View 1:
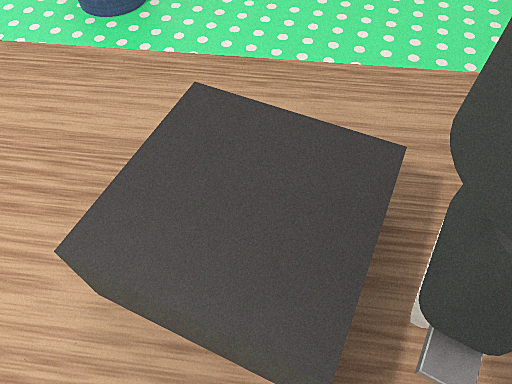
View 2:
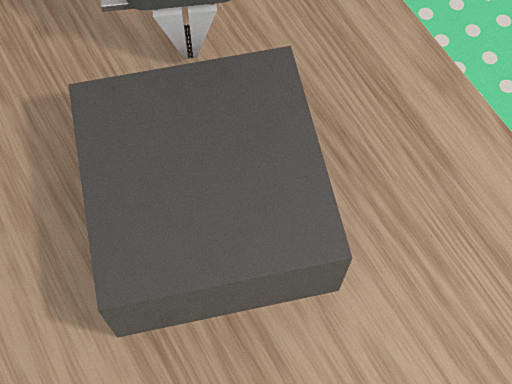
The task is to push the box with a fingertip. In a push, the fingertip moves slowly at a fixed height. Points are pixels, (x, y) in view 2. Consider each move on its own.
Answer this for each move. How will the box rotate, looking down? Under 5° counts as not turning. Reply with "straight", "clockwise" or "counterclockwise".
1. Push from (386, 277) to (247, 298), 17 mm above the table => clockwise
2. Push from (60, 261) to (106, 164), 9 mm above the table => clockwise
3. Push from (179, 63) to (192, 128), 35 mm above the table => straight
